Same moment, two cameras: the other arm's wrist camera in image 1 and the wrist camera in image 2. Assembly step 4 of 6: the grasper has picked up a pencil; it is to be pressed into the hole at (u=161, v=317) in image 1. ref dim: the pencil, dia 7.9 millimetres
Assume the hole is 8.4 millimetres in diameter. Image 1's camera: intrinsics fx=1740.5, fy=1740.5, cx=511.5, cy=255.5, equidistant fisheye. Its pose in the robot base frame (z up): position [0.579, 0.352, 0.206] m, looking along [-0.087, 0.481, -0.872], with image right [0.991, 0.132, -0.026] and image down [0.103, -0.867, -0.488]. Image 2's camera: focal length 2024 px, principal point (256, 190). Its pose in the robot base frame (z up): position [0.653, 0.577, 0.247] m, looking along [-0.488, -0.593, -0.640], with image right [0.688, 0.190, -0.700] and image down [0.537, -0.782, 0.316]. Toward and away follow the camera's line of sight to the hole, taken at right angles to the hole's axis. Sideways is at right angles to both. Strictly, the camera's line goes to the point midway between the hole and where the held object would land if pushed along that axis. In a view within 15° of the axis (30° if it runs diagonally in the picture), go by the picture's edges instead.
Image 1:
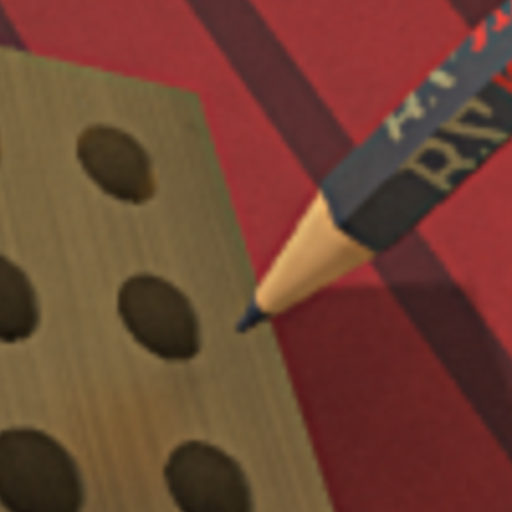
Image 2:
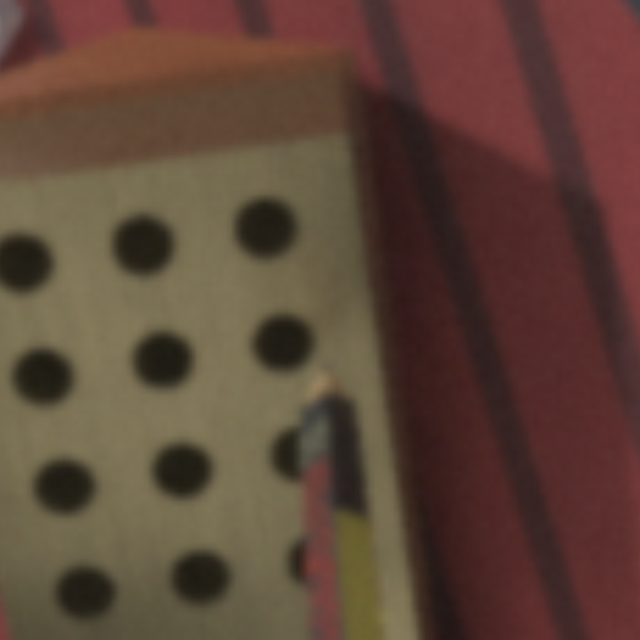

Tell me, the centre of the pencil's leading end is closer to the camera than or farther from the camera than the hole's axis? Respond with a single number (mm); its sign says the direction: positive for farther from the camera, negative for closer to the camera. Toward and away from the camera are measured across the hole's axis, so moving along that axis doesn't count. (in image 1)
2.2
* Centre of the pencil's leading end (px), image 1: (239, 329)
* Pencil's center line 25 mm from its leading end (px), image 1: (434, 142)
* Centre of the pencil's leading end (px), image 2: (325, 366)
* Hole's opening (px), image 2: (283, 343)
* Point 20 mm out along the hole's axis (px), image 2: (286, 408)
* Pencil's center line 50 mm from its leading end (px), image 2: (341, 557)
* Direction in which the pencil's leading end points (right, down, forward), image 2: [0.00, -0.31, 0.95]
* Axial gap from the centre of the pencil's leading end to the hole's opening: 3.1 mm
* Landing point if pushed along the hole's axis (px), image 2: (324, 356)
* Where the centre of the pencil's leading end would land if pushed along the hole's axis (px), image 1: (218, 350)
